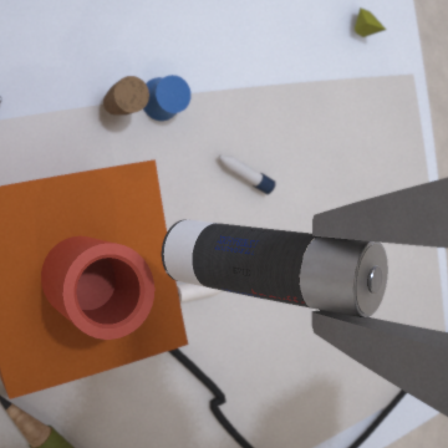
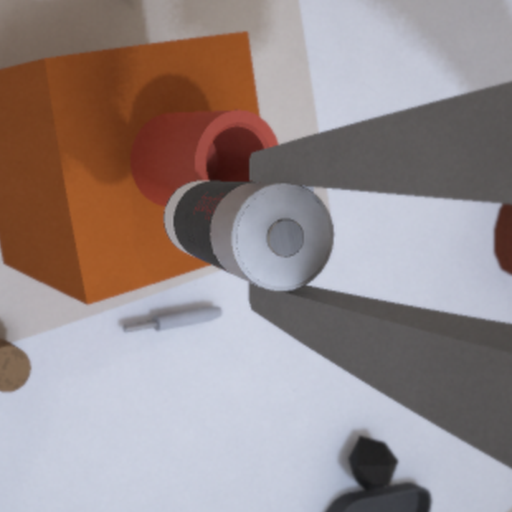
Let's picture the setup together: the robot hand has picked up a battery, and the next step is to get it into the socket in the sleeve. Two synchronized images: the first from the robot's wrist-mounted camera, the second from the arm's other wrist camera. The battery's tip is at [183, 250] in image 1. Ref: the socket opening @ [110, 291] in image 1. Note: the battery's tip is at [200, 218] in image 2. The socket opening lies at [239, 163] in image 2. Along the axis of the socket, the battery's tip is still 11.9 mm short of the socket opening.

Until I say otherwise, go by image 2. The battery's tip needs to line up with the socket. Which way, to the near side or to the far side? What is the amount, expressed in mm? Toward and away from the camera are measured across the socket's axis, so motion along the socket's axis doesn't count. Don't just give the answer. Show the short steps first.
Image 2: leading end at [200, 218], socket at [239, 163]
Image 1: leading end at [183, 250], socket at [110, 291]
Let g be the gap along the axis, d the offset away from image 2's camera, and s the offset downward in image 2
s ≈ 17.1 mm
In image 2 it looks -10.2 mm out along the axis: 0.59 g + 0.8 d - 0.05 s = -10.2
In image 1 it looks 16.2 mm out along the axis: 0.33 g - 0.88 d - 0.34 s = 16.2
Solving: g = 12.0 mm, d = -20.5 mm
Answer: Far side, 20.5 mm
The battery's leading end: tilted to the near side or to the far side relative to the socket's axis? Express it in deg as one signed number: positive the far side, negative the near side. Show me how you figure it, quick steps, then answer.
If it were straight, the battery would be seen about 34° from end-on
It's seen about 14° from end-on
Its tail end leans 34 - 14 = 20° to the near side, so its leading end points to the far side
Answer: 20
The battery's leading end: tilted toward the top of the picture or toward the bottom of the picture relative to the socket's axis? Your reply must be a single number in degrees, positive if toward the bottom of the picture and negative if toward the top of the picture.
1
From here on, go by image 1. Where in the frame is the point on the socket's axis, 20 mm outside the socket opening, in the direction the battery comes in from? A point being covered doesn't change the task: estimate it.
[129, 301]
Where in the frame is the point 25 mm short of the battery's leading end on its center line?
[240, 259]
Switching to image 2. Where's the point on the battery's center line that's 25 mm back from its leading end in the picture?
[223, 223]
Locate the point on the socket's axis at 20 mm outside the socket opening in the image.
[281, 166]
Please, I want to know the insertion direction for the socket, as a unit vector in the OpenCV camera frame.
[-0.58, 0.00, 0.81]
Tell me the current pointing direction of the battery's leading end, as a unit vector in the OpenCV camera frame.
[-0.27, 0.06, 0.96]
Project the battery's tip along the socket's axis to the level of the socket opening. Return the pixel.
[177, 214]
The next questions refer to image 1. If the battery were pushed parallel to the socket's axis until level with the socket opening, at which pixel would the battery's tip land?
[169, 247]
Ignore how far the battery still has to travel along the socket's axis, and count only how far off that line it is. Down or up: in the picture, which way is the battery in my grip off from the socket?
up
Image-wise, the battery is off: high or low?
High
